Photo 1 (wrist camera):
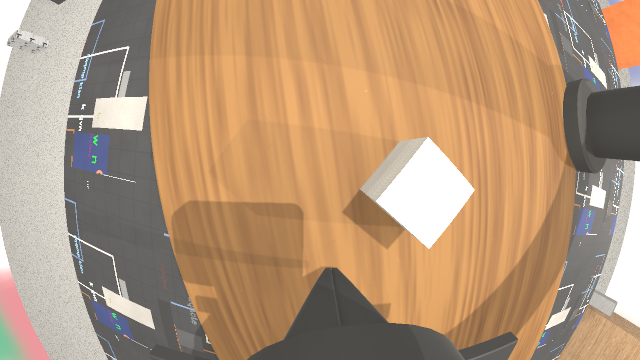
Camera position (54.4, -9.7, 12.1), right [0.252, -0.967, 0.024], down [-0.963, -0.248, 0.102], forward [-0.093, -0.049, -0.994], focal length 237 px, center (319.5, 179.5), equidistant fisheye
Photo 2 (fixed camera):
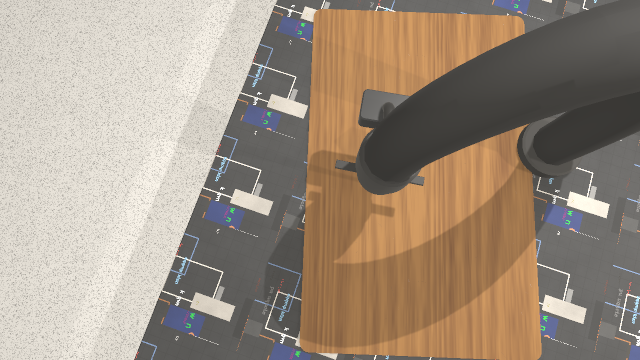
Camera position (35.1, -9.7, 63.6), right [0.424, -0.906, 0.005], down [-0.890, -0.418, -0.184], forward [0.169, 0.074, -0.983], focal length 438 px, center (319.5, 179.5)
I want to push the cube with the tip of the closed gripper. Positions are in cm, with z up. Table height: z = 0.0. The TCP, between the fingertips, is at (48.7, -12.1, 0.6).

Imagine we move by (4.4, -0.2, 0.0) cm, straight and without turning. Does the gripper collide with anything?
Yes.

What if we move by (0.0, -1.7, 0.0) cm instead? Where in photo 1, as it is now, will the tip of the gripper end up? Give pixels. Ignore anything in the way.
(359, 276)

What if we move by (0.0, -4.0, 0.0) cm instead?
(397, 282)

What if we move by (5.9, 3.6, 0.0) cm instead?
(290, 146)
